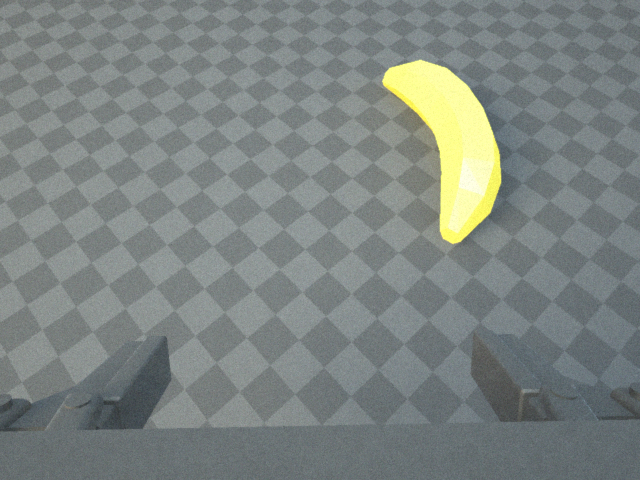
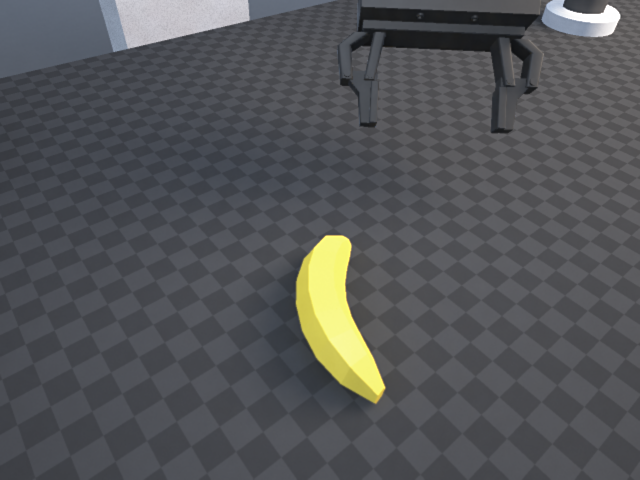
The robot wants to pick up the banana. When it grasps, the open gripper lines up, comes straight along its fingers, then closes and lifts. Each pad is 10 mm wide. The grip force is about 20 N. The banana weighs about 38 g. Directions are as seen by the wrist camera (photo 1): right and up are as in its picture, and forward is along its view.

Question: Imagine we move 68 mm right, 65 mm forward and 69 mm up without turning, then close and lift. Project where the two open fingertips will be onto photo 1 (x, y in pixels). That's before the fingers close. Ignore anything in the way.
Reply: (392, 145) and (584, 142)

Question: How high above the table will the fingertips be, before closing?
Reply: 31 mm

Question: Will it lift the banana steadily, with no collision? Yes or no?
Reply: No
